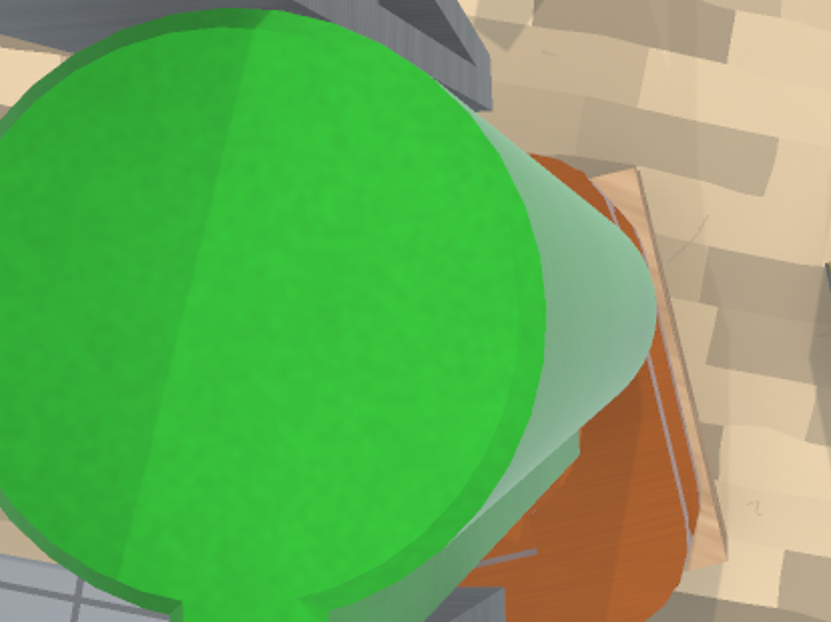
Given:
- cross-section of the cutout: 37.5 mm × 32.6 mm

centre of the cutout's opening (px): (471, 419)
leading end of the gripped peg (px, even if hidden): (548, 310)
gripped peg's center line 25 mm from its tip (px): (522, 311)
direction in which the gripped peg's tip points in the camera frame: [0.01, -0.03, 1.00]
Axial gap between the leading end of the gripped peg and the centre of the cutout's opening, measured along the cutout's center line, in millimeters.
Unclear when looking along the axis: probably 0 to 20 mm. A side view would help.
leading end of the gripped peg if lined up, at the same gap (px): (460, 422)
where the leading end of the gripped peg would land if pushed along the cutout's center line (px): (555, 312)
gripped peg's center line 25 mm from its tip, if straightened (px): (517, 305)
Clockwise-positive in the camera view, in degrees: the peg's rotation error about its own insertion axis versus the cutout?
12°
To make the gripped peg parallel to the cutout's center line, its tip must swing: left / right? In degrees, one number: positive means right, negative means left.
+1
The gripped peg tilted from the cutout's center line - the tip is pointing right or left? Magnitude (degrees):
left, 1 deg
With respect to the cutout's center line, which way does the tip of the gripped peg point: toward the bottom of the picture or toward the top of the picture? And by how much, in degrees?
up, 2 deg
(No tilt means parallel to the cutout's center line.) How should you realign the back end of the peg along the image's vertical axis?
Tilt it up
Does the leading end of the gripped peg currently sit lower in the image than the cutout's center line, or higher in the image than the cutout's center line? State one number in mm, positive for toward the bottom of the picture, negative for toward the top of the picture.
-15.6
